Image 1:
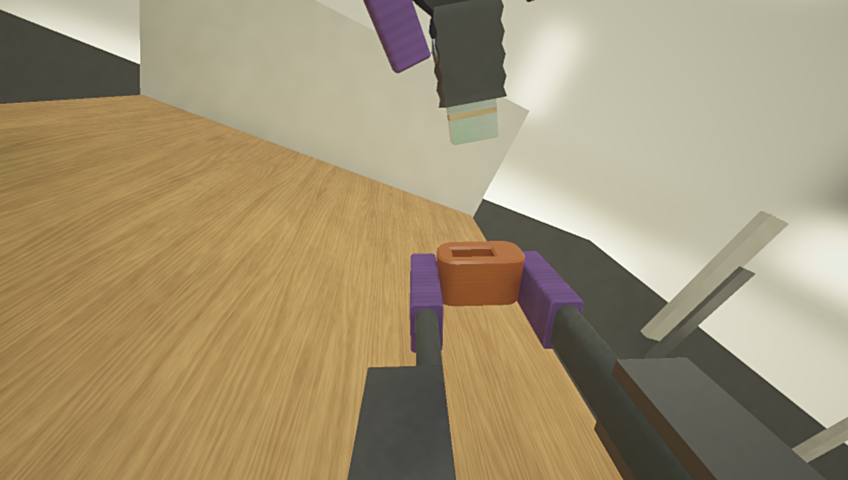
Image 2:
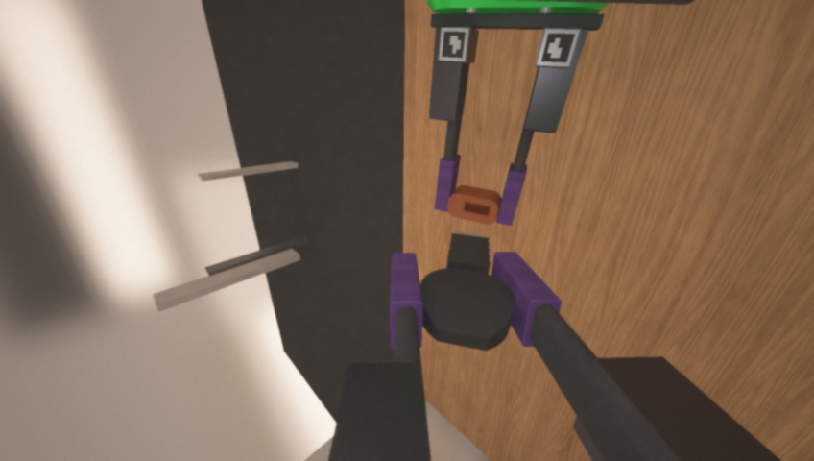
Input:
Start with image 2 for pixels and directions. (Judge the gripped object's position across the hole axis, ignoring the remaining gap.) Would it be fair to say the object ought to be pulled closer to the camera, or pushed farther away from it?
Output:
pushed
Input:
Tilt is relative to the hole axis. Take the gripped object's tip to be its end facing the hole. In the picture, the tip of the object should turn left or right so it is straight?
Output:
right
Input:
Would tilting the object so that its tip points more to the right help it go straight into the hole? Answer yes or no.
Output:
yes
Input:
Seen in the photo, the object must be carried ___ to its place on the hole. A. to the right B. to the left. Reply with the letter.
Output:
B
